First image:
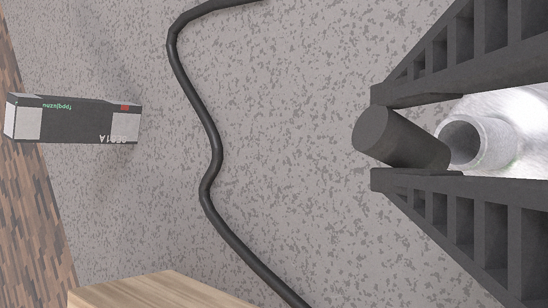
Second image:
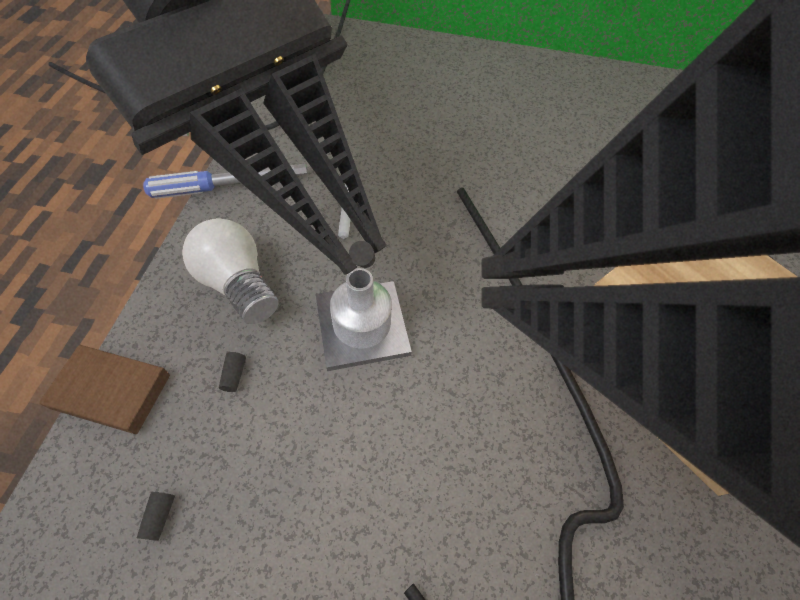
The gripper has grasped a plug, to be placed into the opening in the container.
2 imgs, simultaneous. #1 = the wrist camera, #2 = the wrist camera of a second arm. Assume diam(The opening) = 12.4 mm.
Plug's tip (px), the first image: (434, 162)
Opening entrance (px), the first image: (458, 142)
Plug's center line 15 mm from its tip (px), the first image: (391, 138)
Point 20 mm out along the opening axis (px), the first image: (422, 141)
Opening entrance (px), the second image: (359, 279)
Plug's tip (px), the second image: (365, 258)
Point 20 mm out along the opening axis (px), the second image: (358, 258)
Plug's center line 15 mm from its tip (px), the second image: (362, 254)
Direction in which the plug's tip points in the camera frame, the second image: [0.03, 0.03, 1.00]
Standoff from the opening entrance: 15 mm
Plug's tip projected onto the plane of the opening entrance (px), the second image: (366, 273)
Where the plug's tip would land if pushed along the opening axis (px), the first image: (459, 161)
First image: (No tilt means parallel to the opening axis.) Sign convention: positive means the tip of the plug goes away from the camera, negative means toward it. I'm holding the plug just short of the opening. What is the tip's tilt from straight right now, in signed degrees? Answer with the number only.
-20
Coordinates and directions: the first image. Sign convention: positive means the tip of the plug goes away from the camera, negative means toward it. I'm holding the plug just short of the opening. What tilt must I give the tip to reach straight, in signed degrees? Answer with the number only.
20
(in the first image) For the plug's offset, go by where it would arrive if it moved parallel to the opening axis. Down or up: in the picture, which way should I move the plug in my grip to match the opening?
up
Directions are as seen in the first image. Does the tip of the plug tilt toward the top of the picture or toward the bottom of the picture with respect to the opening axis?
Down
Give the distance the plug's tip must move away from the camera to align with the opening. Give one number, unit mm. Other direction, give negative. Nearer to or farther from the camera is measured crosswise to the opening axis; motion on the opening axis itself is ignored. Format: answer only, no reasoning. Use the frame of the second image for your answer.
-4
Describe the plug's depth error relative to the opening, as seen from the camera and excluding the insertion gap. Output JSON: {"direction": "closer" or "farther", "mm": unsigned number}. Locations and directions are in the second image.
{"direction": "farther", "mm": 4}
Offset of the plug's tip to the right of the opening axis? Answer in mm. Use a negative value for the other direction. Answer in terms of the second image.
4
